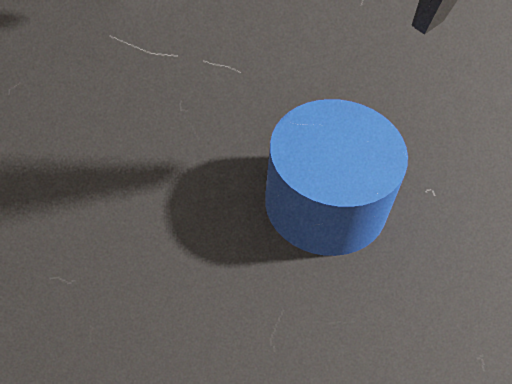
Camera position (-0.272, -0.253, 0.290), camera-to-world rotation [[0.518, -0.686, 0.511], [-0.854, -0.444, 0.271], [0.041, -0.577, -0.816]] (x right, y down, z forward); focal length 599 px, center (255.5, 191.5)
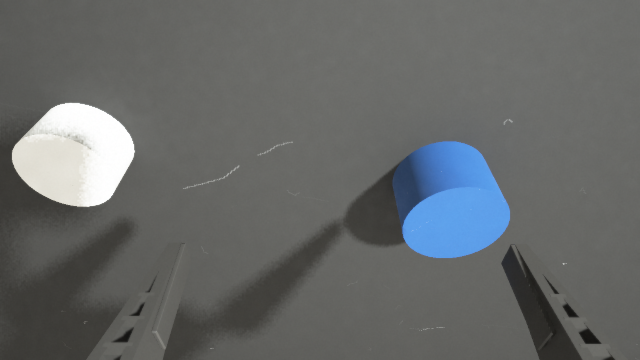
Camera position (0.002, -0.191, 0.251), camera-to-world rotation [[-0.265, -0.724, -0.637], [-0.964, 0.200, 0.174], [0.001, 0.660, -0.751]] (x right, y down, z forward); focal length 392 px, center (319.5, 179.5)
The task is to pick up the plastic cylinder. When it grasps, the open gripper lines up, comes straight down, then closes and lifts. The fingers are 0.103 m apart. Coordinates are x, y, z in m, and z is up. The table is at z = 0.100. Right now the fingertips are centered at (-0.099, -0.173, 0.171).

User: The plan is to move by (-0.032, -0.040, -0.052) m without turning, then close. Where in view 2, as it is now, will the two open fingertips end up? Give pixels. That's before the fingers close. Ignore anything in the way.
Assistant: (329, 189) and (552, 191)

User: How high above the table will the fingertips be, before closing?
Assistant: 0.019 m

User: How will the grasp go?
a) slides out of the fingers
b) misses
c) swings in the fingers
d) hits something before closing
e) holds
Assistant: e

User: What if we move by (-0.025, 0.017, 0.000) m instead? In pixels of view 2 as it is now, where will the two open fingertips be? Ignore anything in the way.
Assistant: (180, 299) and (456, 300)

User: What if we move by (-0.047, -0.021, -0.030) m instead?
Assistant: (297, 254) and (525, 255)

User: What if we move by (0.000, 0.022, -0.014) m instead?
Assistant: (144, 231) and (428, 232)

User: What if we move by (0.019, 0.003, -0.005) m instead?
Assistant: (154, 201) and (490, 203)

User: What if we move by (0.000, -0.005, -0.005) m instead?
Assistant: (207, 236) and (515, 238)
